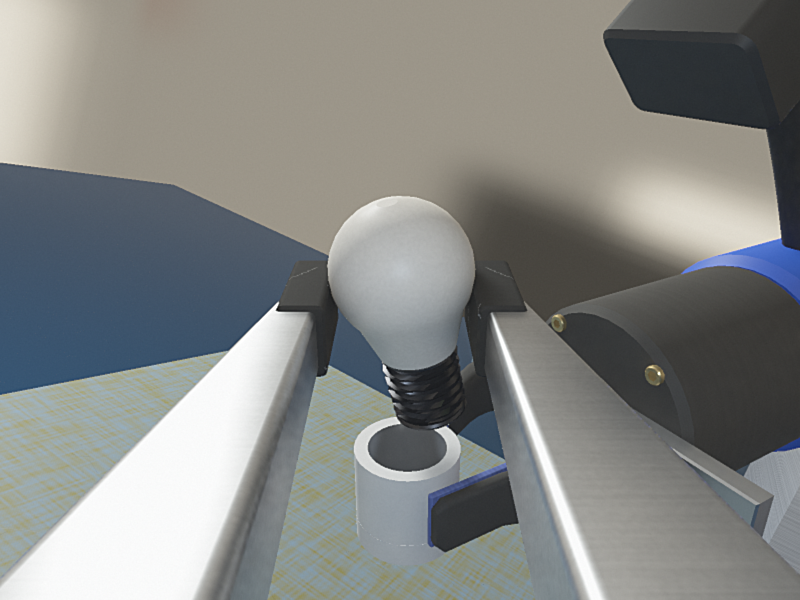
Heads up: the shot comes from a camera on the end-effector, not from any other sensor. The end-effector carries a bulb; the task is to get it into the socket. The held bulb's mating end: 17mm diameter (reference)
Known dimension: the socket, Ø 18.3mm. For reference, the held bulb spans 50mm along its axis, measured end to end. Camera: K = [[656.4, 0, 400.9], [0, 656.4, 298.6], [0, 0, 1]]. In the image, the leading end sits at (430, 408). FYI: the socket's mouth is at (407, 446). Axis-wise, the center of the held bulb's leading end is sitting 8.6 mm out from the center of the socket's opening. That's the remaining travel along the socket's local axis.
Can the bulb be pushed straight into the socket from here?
No. Tilt the bulb's back end 10.6° right and 5.5° to the far side, pivoting on its leading end. Shift the bulb 5 mm left and 3 mm to the near side. Then guide it straight in.
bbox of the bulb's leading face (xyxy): [397, 387, 464, 430]
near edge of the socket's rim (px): (406, 471)
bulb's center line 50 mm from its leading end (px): (387, 205)
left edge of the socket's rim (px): (367, 445)
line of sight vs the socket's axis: 53.6°
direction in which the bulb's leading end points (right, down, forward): [0.19, 0.86, 0.48]
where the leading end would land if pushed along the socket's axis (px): (430, 439)
